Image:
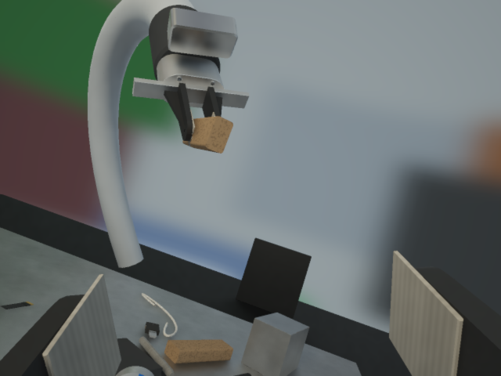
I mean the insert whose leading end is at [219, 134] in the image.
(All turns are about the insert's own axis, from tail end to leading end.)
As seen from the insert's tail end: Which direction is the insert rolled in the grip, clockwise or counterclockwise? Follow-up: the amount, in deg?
counterclockwise, 18°
